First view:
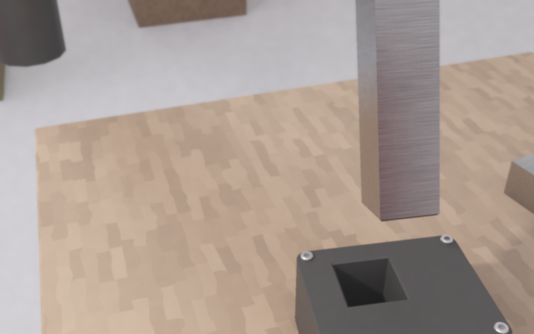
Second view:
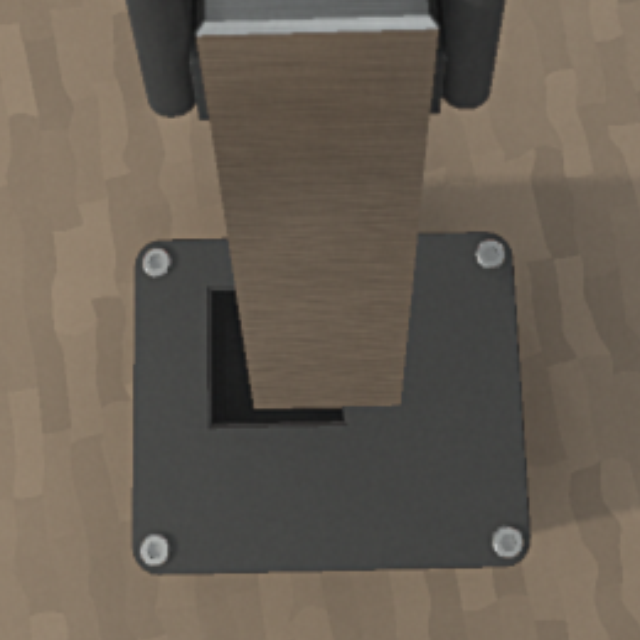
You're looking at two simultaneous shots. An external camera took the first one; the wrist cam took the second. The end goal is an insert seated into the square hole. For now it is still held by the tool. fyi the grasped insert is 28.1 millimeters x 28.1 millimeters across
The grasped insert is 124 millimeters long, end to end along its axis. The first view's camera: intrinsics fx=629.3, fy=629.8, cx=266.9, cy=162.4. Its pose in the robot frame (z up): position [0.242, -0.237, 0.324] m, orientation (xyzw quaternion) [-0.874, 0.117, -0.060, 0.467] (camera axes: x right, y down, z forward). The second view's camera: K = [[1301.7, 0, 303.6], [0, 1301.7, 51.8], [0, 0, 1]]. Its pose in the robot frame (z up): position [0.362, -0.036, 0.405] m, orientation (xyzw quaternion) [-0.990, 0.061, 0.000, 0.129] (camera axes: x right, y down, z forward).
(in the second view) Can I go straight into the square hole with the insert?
Not yet. Tilt the insert's tail end 21° toward the bottom of the picture, pivoting on its tip. Shift the insert 11.2 mm to the left and 1.5 mm toward the bottom of the picture. Then push it straight in.
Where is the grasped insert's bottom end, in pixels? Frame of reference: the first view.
(399, 209)
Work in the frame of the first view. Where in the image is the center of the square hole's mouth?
(369, 280)
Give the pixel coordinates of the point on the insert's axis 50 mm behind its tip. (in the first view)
(397, 105)
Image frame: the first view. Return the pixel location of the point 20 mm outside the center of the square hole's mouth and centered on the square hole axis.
(372, 250)
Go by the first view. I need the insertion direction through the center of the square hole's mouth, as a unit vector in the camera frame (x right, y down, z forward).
[0.00, 0.83, 0.56]
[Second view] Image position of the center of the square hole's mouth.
(276, 354)
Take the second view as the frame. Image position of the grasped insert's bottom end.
(325, 340)
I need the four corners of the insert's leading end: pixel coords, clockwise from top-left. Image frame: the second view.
(260, 282), (387, 279), (394, 402), (260, 405)
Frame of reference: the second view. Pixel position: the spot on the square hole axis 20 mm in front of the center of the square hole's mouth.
(273, 352)
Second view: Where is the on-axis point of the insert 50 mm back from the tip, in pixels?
(322, 222)
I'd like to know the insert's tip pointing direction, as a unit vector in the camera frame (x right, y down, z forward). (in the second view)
[0.02, 0.58, 0.82]
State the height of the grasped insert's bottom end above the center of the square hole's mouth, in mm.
42.7 mm
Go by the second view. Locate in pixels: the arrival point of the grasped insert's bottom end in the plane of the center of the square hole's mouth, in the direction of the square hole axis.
(325, 348)
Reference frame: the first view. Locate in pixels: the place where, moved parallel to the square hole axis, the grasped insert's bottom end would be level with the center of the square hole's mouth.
(389, 275)
